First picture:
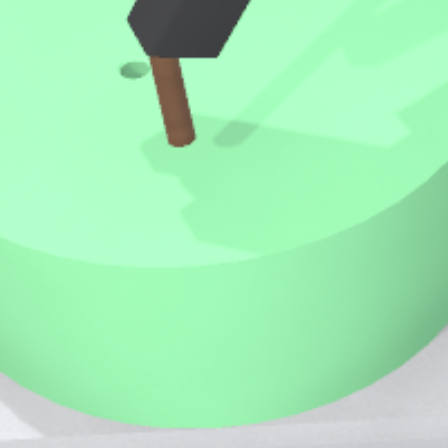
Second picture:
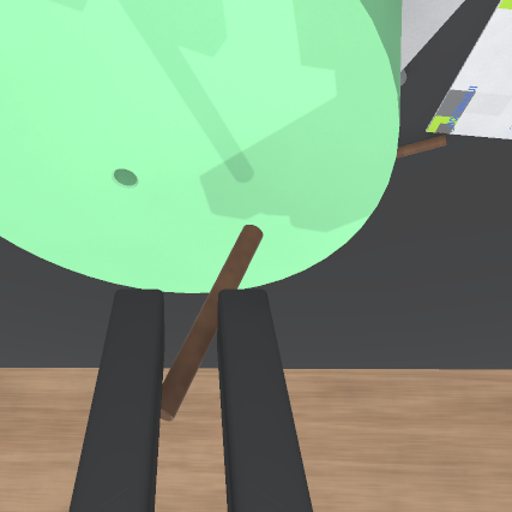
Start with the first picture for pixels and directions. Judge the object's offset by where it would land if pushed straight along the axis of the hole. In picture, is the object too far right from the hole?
Yes
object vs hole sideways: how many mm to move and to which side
7.4 mm, left
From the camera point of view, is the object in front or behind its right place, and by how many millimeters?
In front, 34.0 mm
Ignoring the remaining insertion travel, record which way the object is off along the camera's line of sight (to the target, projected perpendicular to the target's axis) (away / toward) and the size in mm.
Toward, 34.0 mm
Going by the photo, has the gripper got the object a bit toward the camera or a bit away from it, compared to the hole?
A bit toward the camera, 34.0 mm.
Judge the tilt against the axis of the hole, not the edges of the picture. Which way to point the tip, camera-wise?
Away from the camera.
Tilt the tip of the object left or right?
Left
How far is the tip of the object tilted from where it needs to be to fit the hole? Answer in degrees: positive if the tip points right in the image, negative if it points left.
+4°
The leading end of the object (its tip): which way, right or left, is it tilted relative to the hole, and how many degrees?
Right, 4°
